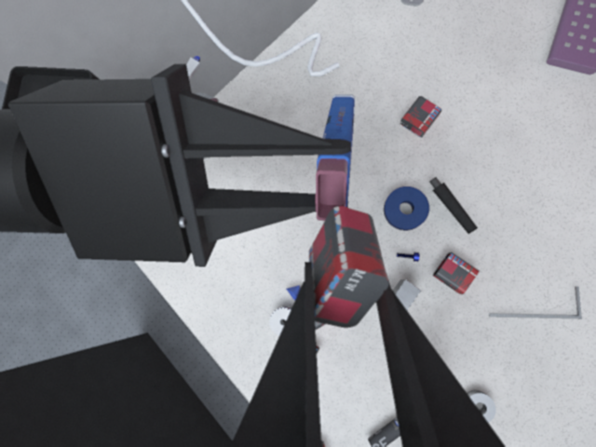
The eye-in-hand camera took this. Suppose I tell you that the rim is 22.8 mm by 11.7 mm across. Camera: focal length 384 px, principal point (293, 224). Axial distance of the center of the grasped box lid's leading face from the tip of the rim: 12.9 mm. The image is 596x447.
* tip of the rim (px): (330, 197)
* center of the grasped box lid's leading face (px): (339, 237)
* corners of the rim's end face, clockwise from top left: (315, 170), (346, 171), (344, 222), (316, 220)
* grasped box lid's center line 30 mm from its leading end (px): (348, 300)
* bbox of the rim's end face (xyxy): [315, 170, 346, 222]
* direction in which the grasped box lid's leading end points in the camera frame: [0.00, -0.65, 0.76]
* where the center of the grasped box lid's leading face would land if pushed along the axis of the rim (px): (341, 218)
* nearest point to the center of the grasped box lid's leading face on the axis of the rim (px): (327, 214)
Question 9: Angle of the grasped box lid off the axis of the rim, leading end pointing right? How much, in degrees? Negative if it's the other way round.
-9
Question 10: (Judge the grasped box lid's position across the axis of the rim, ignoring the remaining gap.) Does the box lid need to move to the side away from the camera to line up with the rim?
No
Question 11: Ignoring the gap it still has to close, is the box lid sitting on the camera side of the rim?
No
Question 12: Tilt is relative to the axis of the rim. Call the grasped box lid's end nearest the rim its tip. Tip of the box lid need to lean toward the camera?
No
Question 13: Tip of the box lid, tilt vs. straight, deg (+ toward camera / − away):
6°
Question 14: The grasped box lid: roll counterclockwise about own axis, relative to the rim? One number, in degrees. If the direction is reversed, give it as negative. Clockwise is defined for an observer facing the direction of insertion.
-22
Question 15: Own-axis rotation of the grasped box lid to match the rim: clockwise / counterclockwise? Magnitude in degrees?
counterclockwise, 22 degrees
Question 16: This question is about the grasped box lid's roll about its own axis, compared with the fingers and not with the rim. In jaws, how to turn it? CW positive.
-20°
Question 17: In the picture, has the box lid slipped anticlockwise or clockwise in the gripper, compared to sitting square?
clockwise
